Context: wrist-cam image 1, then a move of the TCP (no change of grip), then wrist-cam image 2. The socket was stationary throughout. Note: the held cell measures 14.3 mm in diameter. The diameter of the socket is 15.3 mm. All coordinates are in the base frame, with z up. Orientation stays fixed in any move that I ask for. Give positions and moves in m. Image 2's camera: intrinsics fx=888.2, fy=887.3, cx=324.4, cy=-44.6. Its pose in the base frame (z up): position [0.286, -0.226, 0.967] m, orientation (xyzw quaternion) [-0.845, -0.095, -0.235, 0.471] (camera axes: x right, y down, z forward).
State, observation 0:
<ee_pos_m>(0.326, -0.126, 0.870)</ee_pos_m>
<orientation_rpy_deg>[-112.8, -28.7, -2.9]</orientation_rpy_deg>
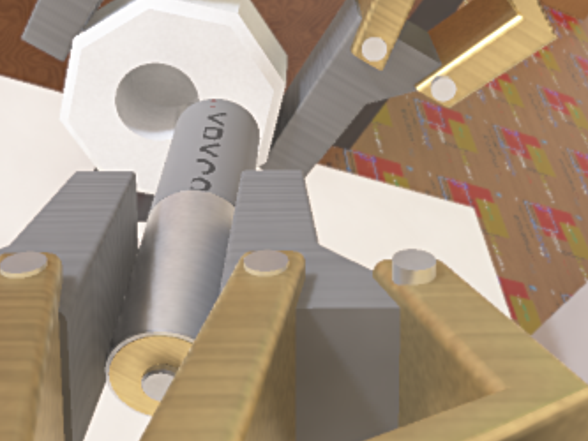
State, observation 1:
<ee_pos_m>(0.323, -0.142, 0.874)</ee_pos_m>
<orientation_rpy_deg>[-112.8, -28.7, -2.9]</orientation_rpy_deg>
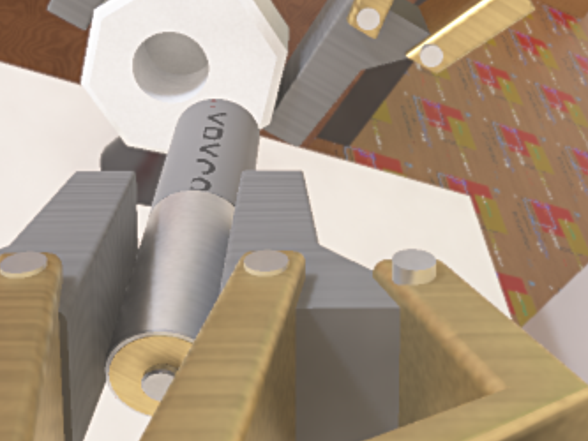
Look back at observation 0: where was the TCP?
(0.326, -0.126, 0.870)
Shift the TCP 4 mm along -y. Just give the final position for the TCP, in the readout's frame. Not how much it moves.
(0.323, -0.146, 0.874)
